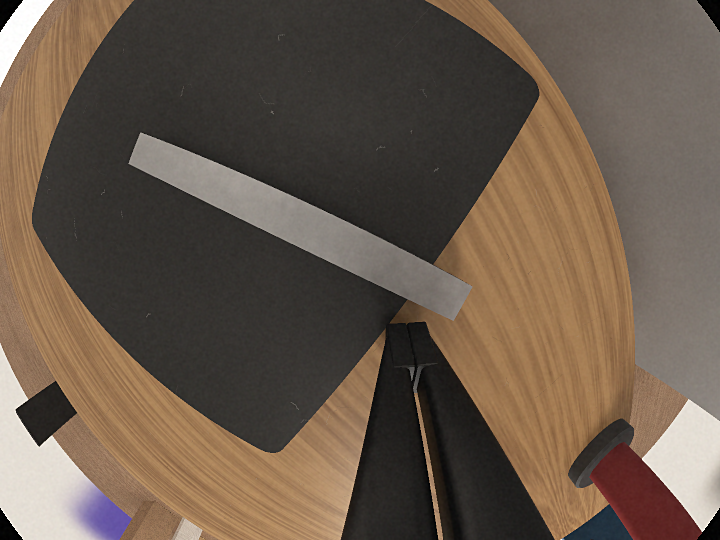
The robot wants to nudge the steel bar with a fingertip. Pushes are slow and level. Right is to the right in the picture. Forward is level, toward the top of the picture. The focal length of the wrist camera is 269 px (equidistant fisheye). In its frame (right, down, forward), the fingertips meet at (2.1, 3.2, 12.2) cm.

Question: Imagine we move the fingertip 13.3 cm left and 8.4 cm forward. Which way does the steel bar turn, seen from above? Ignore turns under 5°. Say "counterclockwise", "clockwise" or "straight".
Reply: straight
